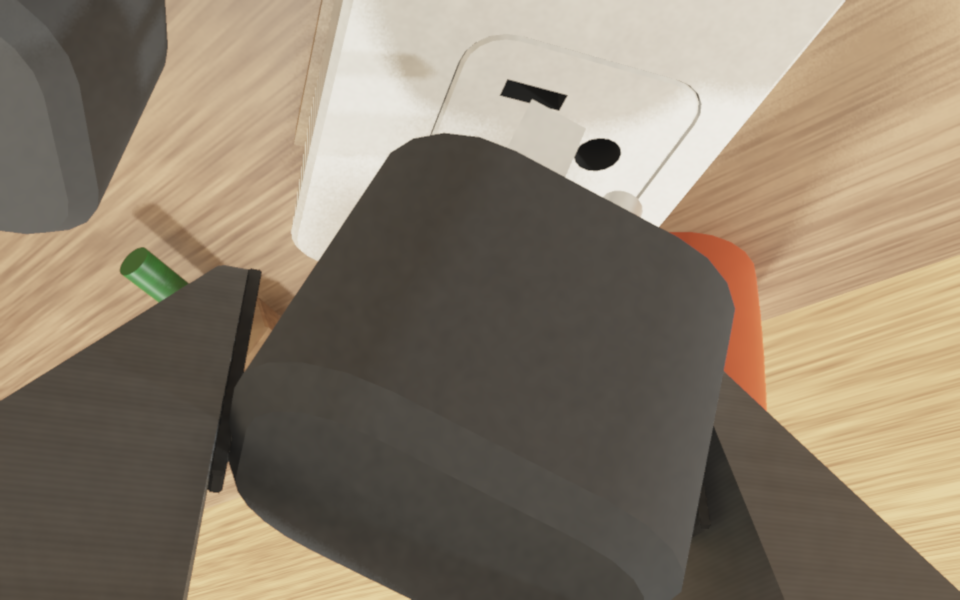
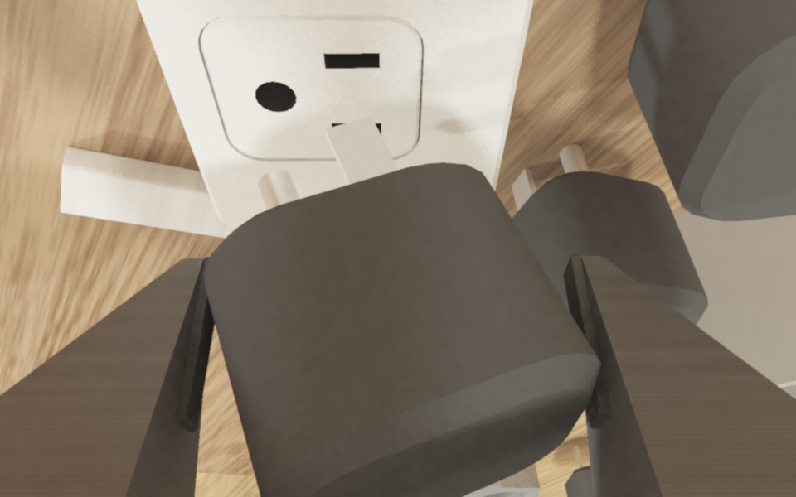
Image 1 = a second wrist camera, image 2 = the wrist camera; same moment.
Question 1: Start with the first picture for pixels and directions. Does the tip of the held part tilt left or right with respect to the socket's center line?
right

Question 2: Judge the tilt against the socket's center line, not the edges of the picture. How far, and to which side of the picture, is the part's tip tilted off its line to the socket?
19° to the right

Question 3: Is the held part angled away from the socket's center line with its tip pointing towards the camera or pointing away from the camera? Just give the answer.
away

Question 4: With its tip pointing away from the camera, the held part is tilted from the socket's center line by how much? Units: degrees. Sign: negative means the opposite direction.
9

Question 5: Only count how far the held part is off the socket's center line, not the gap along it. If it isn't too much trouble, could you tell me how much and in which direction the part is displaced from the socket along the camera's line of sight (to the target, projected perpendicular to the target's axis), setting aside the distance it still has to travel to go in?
4 mm toward the camera

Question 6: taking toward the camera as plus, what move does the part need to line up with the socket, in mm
-4 mm

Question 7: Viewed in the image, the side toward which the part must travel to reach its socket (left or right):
Left

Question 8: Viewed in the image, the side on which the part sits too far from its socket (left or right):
Right
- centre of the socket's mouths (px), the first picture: (553,144)
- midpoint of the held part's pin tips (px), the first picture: (575,179)
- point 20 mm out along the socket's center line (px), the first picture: (564,279)
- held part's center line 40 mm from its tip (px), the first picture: (443,496)
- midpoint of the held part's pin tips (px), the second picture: (315,168)
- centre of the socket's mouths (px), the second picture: (317,97)
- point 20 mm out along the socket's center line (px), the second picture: (308,211)
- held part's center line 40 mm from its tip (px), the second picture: (429,434)
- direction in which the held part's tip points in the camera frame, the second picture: [-0.37, -0.76, 0.53]
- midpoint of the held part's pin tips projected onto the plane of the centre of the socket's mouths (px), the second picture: (319,119)
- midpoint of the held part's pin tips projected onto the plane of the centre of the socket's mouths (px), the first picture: (569,119)

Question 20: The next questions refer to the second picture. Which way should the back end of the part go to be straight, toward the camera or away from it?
Away from the camera, by 4°.

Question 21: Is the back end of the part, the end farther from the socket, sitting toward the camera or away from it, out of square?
Toward the camera

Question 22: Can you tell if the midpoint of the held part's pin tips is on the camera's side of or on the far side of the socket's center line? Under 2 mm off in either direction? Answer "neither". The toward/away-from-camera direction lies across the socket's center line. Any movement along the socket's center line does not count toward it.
far side

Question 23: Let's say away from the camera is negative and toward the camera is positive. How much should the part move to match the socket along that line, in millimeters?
+4 mm
